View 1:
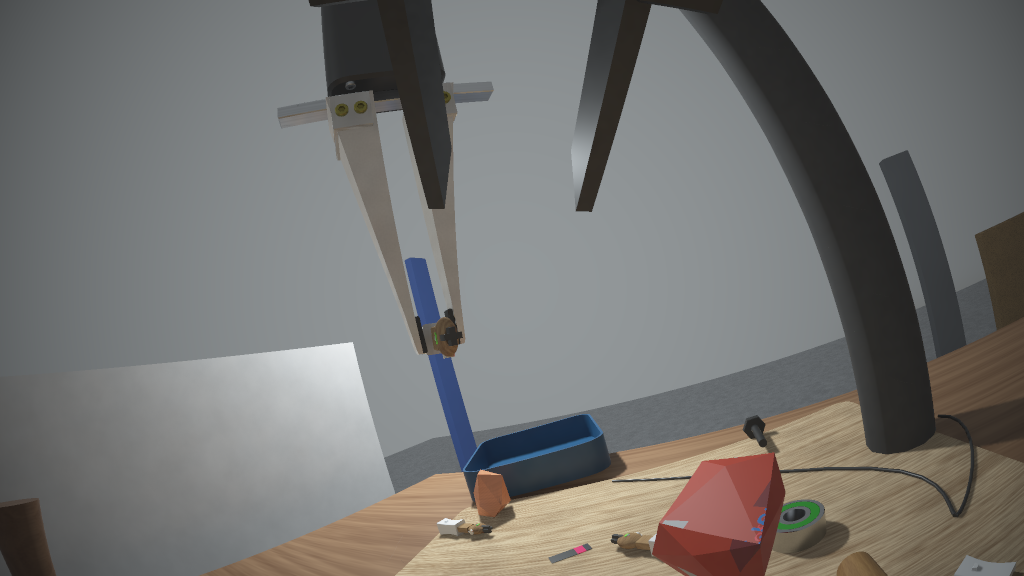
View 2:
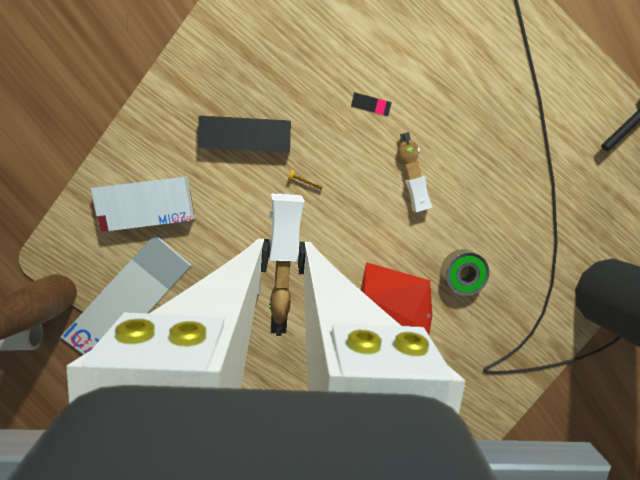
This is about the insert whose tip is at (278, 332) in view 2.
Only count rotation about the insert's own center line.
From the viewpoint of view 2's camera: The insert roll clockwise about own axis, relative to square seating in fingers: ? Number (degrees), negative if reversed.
-4.9
